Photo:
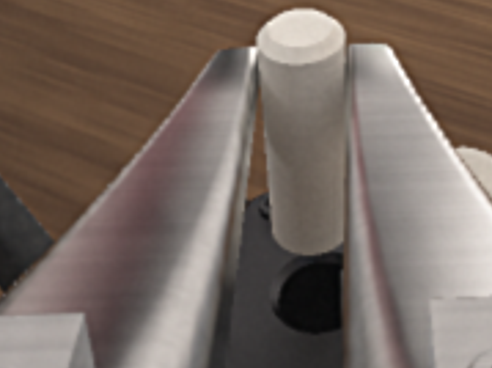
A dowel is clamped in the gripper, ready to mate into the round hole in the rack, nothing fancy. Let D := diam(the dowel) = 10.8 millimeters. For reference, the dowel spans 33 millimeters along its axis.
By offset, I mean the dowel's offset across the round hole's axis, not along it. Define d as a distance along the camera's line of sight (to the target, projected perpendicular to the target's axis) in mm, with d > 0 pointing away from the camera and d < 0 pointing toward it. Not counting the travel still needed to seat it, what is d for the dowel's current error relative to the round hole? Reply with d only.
5
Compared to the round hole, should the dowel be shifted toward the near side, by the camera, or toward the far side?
Toward the near side, 5 mm.
